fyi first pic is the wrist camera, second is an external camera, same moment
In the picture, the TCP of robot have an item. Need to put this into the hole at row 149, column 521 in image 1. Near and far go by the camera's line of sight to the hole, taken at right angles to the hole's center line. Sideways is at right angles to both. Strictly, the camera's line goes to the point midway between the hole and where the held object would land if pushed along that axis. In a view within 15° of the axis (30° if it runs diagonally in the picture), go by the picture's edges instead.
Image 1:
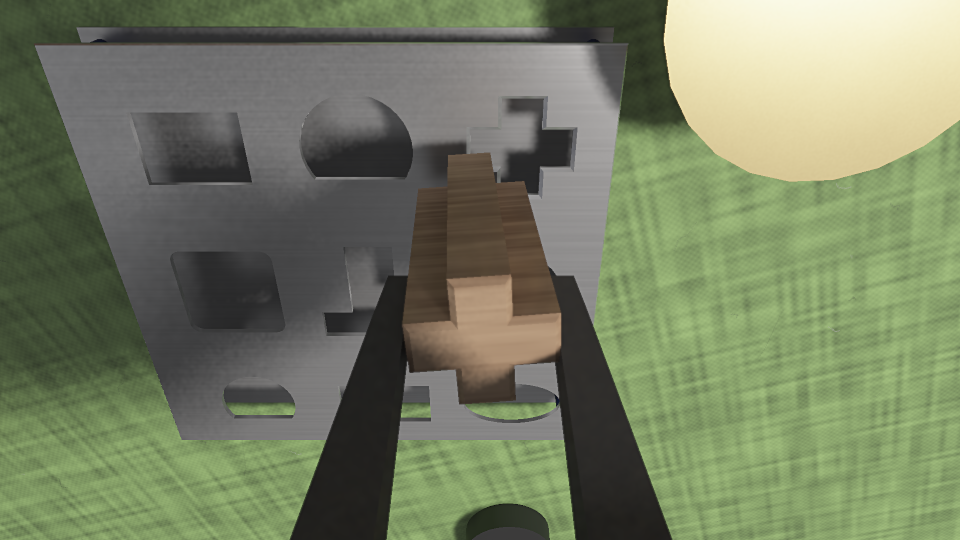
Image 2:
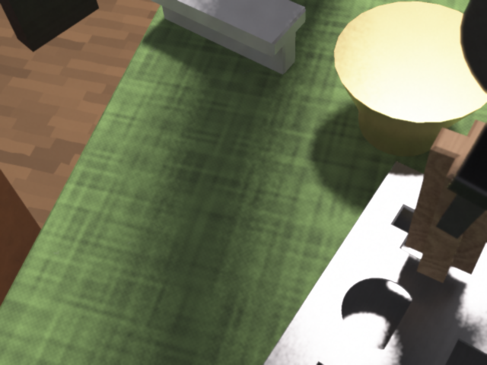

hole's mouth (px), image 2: [427, 229]
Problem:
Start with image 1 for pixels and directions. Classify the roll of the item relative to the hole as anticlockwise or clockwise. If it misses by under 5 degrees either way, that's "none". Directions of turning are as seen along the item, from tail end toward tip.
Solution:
none
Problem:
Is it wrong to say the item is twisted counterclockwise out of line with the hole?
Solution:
No
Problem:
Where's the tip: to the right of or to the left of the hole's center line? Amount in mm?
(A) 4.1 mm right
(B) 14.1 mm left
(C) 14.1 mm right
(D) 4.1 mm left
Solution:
B
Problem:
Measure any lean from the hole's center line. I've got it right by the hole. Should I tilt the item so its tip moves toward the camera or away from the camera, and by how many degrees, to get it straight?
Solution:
Tip toward the camera, 3°
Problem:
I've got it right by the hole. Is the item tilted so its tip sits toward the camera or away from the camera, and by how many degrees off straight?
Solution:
Tip away from the camera, 3°
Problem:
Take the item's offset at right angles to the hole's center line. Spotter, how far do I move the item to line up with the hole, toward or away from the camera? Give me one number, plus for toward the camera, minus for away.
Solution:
+9.4 mm
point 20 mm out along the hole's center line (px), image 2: [436, 206]
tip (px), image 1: [472, 202]
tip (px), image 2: [442, 251]
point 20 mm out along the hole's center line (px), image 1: [525, 179]
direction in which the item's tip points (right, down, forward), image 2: [0.07, 0.60, 0.80]
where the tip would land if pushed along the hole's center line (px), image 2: [436, 264]
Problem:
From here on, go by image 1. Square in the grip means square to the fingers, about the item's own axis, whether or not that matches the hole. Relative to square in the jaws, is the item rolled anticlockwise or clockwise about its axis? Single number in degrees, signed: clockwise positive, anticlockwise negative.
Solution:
-3
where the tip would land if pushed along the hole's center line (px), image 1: [472, 183]
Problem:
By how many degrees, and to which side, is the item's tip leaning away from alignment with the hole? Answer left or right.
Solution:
3 degrees, left
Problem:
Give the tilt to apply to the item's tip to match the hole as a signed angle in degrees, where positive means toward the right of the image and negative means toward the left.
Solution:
+3°
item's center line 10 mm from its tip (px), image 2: [446, 239]
